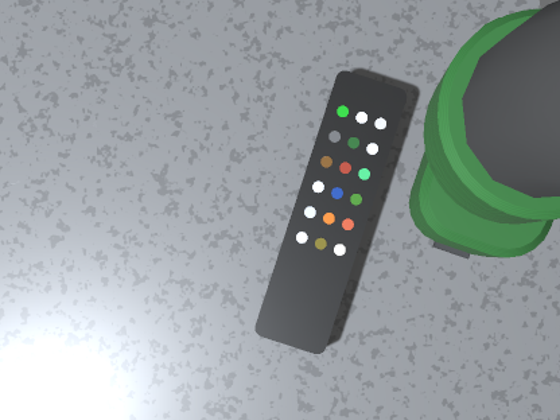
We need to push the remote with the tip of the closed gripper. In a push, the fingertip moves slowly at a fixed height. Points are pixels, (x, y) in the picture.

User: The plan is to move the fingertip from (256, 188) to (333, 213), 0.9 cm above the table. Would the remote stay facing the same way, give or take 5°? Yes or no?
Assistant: Yes
